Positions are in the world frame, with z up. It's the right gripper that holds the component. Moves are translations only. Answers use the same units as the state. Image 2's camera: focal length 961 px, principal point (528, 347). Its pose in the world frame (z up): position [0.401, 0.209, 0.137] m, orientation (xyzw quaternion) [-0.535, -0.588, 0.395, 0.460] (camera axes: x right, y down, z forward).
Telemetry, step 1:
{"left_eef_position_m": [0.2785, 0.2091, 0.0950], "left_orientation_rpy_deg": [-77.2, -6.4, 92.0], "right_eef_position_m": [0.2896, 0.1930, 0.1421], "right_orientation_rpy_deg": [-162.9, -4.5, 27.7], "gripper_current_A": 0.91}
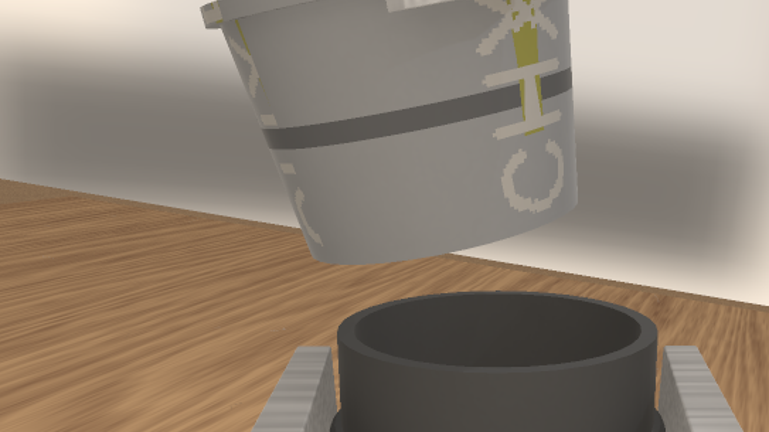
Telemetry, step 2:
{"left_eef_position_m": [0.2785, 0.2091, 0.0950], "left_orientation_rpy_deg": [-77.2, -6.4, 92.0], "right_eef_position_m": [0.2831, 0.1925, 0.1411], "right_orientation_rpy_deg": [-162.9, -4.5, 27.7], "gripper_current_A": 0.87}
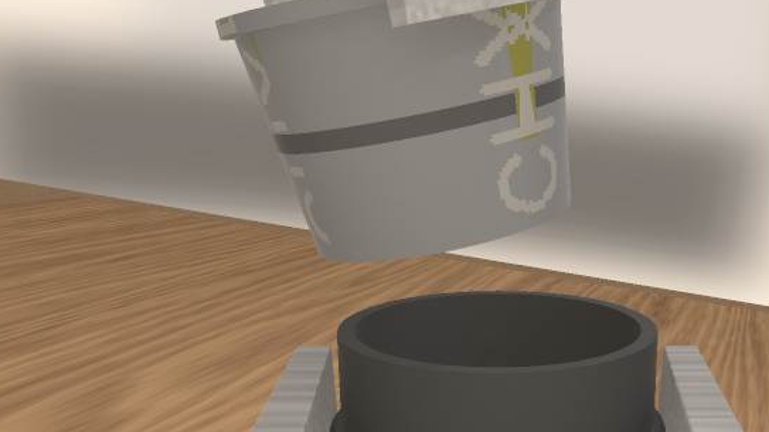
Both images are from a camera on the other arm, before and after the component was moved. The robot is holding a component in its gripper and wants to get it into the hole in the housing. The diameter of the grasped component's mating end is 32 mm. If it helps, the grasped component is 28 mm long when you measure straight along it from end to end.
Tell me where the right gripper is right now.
[0.2831, 0.1925, 0.1411]

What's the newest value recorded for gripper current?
0.87 A
